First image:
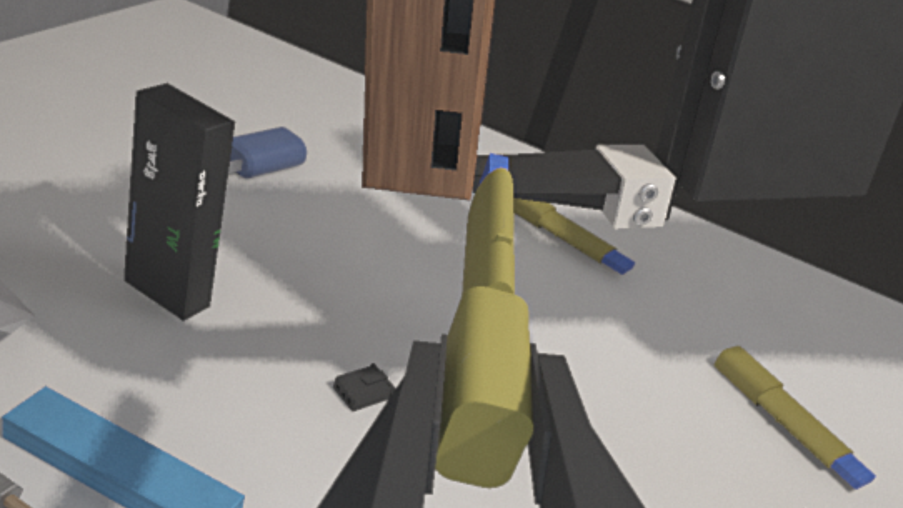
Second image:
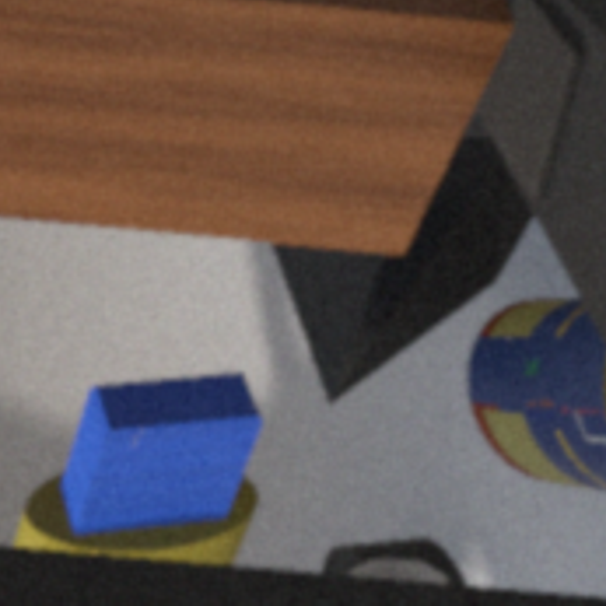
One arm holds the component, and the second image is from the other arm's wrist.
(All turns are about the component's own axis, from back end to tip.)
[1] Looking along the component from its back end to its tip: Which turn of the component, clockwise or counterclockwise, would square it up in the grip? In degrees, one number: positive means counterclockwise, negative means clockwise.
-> 11.0
